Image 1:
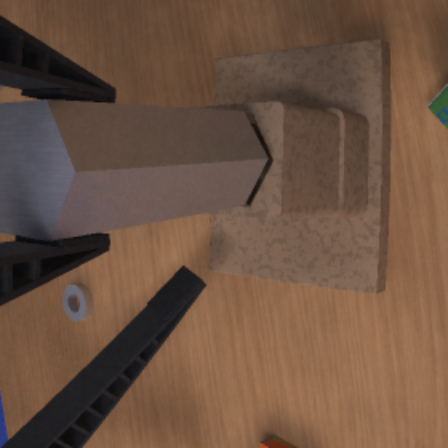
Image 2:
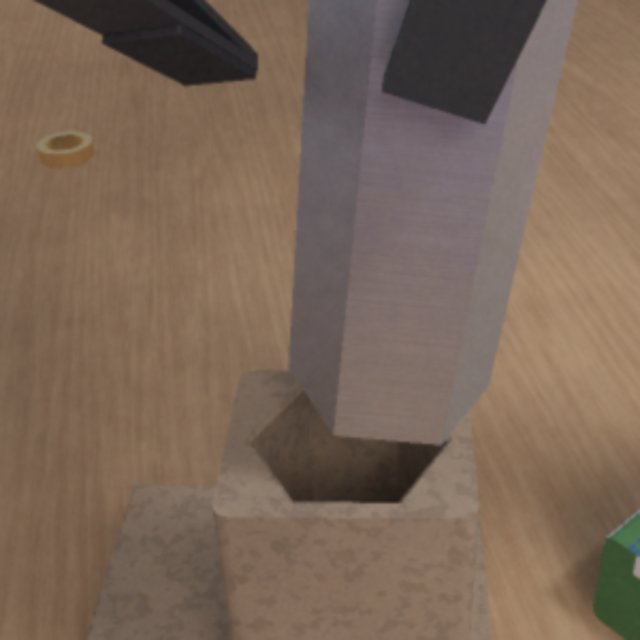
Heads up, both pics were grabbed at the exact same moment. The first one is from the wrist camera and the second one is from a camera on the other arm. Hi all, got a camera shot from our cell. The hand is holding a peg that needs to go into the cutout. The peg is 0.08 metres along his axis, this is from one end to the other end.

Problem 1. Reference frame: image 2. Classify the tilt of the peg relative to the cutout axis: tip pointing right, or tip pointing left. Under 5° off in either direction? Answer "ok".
Left
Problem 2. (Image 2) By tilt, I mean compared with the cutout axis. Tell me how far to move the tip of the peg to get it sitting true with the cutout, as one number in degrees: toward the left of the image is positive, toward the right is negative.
-6.1°
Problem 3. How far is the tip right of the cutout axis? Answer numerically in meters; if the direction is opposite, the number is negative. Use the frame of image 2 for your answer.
0.0070
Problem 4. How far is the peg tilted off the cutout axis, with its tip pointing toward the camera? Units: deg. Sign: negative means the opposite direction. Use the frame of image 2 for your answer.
-4.4
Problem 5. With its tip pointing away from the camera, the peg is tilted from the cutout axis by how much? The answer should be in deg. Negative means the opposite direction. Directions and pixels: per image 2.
4.4
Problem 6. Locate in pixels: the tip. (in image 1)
[221, 158]
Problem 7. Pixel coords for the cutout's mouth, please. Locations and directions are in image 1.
[229, 159]
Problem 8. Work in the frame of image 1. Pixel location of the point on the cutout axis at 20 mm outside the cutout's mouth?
[191, 157]
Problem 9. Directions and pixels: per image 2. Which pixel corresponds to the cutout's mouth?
[349, 437]
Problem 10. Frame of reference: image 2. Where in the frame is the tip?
[388, 376]
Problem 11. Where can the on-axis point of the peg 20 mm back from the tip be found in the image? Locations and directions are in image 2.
[402, 281]
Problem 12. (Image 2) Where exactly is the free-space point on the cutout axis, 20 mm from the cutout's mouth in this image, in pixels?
[345, 345]
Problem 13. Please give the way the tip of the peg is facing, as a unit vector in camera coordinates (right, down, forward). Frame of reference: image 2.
[-0.08, 0.78, 0.62]
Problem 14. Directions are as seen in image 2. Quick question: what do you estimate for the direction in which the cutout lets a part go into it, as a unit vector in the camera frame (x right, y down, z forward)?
[0.03, 0.83, 0.56]
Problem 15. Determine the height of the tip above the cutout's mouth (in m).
0.0134
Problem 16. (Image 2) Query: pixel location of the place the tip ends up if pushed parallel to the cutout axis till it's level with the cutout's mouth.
[389, 437]
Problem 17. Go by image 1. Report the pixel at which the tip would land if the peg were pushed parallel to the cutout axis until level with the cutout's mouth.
[246, 159]
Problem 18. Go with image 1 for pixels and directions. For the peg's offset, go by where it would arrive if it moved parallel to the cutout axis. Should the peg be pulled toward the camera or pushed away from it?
pushed
